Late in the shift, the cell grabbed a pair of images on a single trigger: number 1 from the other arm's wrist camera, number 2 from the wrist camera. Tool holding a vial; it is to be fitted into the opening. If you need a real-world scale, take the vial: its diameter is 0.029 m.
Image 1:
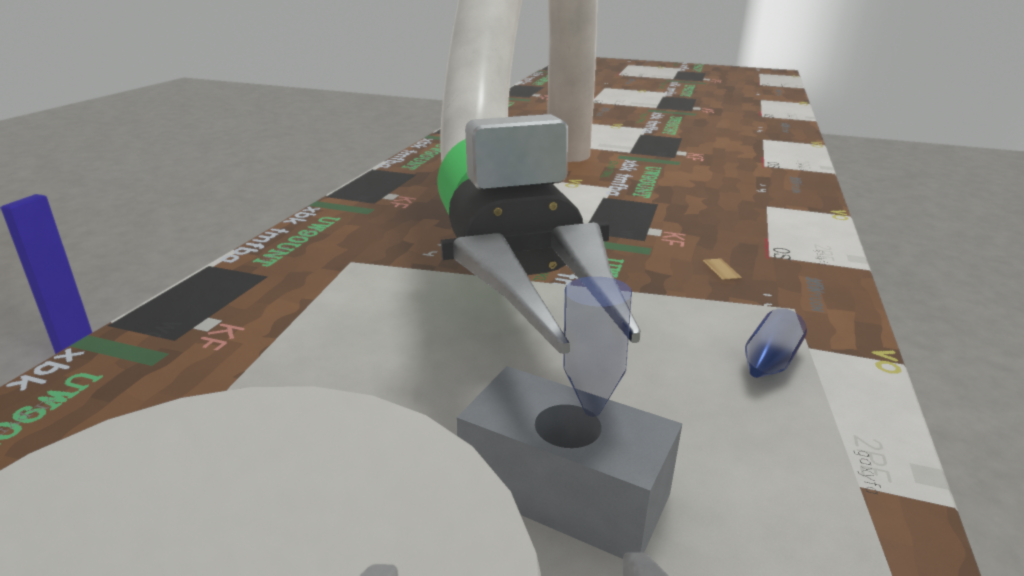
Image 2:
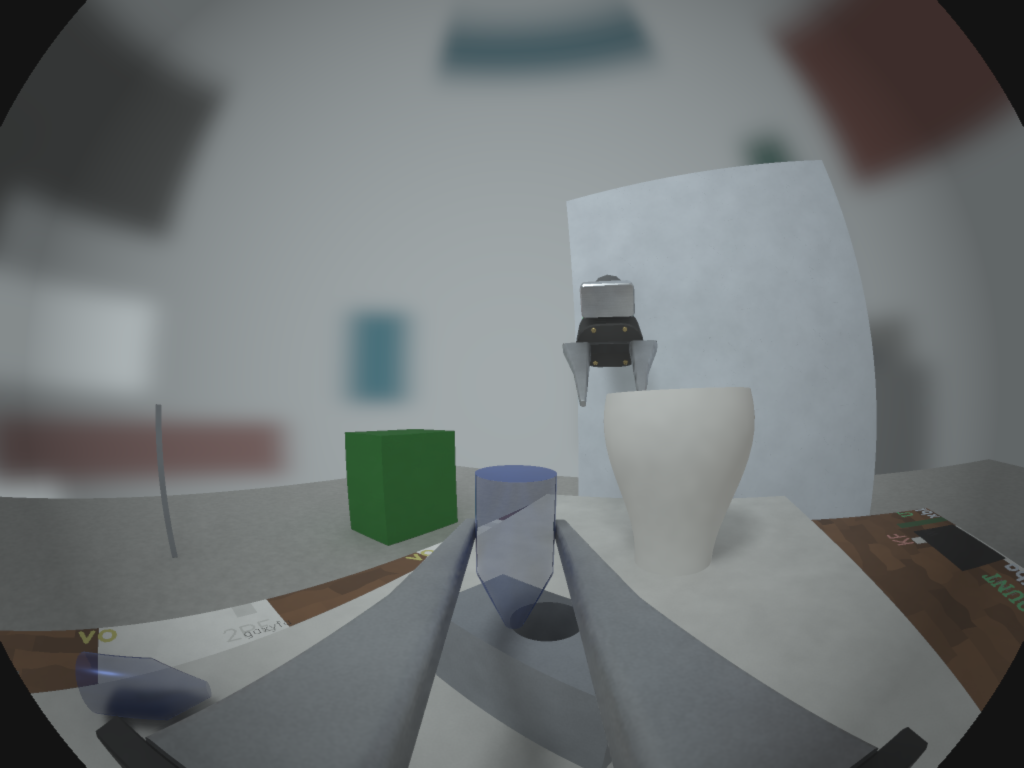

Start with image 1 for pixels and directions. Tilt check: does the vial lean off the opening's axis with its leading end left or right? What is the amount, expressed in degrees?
Right, 2 degrees

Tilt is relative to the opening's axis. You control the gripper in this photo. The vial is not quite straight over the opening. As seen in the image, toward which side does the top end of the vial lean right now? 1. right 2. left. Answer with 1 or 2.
2

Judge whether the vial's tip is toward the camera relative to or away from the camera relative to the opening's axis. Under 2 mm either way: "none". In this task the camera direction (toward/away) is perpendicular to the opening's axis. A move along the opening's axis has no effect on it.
Away

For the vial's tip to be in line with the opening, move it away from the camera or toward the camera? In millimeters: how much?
Toward, 9.6 mm
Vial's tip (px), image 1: (592,412)
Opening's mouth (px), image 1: (568,425)
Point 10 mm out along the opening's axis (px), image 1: (569,408)
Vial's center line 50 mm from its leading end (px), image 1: (596,320)
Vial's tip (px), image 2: (513,623)
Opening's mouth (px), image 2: (547,620)
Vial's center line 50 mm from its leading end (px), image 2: (515,512)
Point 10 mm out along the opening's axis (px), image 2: (547,600)
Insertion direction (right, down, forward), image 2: [0.02, 1.00, -0.07]
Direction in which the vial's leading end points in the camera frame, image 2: [-0.01, 1.00, -0.04]
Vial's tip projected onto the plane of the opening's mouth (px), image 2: (514,627)
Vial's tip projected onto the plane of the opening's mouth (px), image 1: (592,414)
